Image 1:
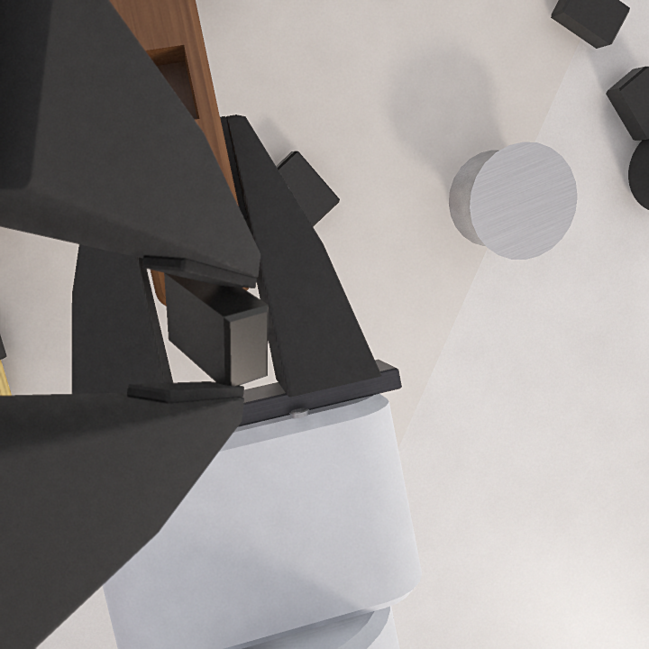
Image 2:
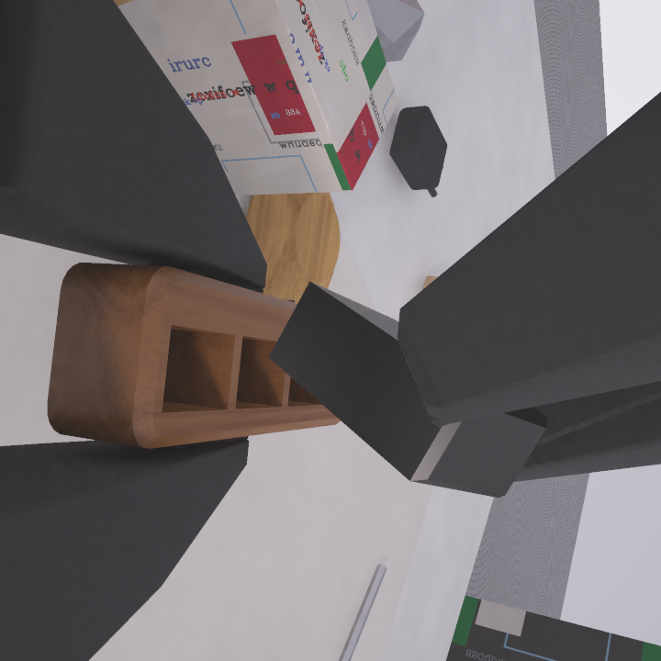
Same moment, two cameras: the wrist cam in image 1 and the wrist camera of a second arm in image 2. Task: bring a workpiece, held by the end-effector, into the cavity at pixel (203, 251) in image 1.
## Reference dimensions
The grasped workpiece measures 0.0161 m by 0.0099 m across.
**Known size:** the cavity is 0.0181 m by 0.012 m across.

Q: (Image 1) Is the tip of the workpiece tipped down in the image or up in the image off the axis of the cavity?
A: up
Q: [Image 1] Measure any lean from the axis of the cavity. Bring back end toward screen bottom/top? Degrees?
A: Toward screen top, 19.2°
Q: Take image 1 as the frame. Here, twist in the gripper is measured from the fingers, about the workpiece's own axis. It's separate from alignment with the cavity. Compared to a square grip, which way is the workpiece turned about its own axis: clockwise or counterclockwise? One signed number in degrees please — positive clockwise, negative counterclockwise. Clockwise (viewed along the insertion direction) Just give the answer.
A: -21.3
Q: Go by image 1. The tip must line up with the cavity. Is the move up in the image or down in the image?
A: up
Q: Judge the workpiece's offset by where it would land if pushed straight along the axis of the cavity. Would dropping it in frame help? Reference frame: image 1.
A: No
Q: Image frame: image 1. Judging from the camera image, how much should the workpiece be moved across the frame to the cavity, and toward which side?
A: 4.3 mm toward the right
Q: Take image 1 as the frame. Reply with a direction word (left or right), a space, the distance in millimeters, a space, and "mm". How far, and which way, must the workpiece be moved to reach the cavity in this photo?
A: right 4.3 mm
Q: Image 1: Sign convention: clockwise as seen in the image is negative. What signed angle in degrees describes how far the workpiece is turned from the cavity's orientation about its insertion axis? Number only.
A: -4.4
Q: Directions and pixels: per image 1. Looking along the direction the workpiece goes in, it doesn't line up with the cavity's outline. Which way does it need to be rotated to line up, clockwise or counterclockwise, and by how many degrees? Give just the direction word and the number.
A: counterclockwise 4.4
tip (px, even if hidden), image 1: [185, 300]
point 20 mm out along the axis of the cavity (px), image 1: [203, 248]
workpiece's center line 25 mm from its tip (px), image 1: [245, 346]
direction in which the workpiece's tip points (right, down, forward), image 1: [-0.61, -0.39, 0.70]
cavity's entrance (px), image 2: [201, 370]
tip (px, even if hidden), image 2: [331, 334]
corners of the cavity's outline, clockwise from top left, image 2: [171, 324], [235, 334], [227, 409], [161, 412]
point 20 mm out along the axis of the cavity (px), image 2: [327, 384]
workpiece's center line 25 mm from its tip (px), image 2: [479, 444]
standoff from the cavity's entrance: 23.8 mm
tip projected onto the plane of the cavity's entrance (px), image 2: [166, 320]
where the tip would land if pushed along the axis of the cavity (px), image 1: [187, 296]
